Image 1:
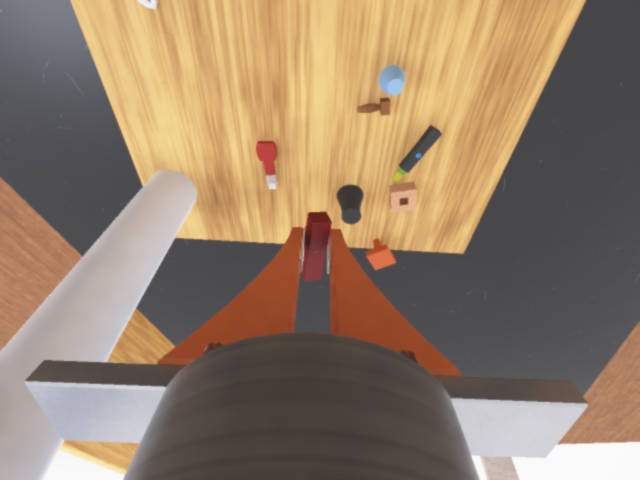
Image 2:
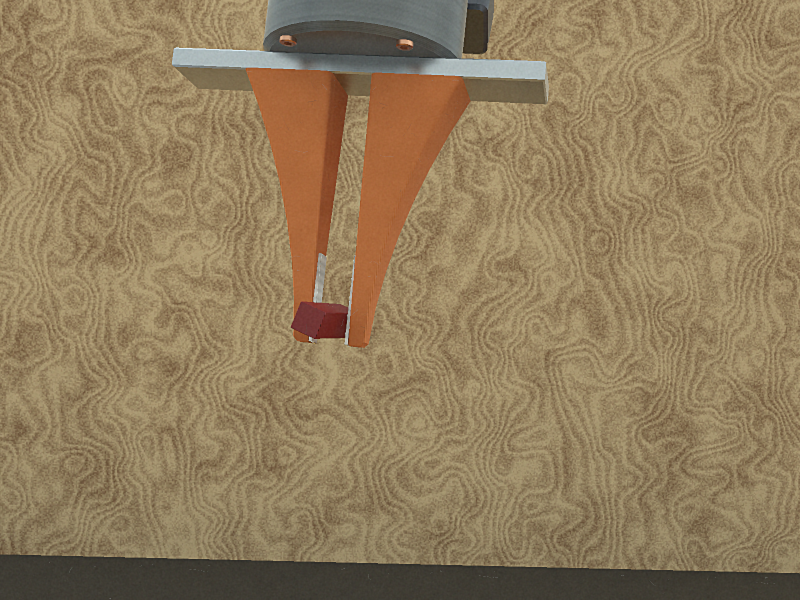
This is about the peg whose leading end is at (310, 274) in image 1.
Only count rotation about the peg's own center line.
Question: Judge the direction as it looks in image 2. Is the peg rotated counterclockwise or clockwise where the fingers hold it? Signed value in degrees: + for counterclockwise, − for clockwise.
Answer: -18
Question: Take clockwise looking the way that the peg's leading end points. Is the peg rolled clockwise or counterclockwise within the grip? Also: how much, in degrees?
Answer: 18 degrees counterclockwise
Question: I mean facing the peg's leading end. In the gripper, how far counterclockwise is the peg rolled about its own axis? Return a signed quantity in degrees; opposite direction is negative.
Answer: -18
